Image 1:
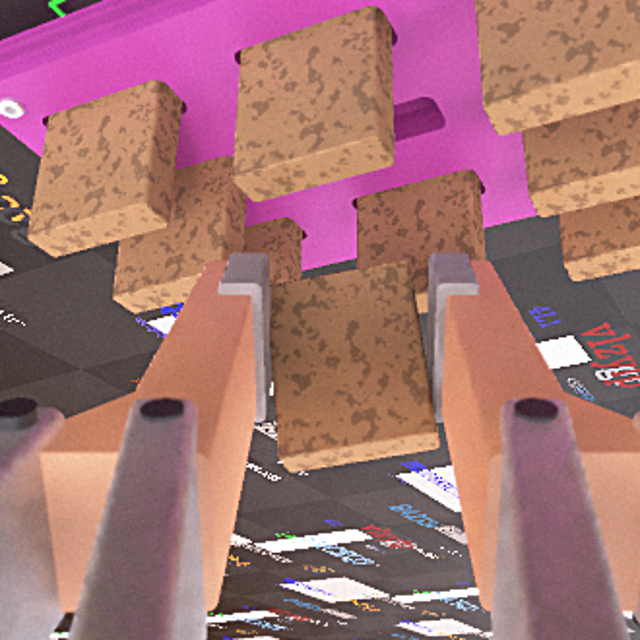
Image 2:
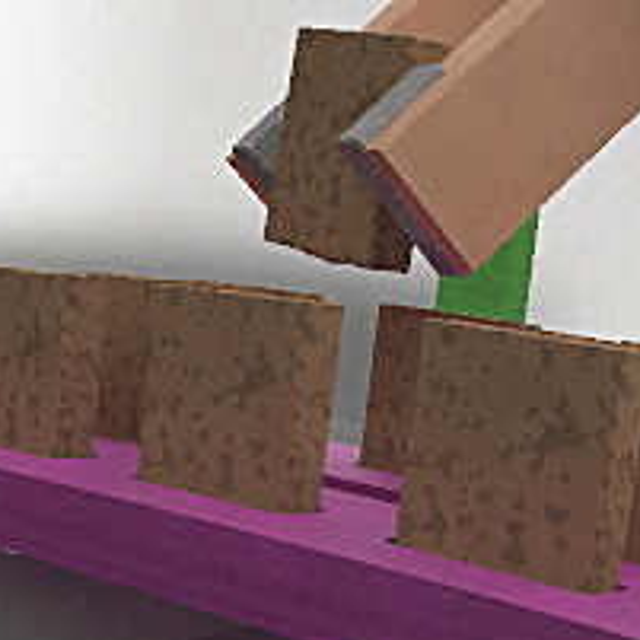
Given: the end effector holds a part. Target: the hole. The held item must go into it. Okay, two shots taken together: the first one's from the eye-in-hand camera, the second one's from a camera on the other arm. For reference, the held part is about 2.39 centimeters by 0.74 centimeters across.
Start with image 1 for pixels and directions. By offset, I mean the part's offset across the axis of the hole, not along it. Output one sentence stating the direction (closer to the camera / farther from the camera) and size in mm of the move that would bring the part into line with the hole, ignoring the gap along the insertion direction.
Move it 2 mm closer to the camera.

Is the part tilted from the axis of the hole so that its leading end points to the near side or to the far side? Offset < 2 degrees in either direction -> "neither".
neither

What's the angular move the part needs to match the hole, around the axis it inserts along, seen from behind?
15 degrees counterclockwise

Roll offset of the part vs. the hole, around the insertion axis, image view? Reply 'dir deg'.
cw 15

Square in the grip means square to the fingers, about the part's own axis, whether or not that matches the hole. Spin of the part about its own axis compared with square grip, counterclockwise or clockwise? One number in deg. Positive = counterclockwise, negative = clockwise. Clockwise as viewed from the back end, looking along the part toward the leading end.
10

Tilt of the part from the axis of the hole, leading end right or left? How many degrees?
6 degrees left
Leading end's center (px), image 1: (339,282)
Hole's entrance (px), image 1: (372,130)
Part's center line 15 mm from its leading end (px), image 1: (349,365)
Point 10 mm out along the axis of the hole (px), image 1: (372,176)
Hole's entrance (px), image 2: (341,484)
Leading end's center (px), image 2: (333,255)
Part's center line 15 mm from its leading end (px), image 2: (352,144)
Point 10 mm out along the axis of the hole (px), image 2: (350,409)
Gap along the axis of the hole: 30 mm
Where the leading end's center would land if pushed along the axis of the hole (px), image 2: (306,476)
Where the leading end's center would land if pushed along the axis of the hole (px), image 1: (340,138)
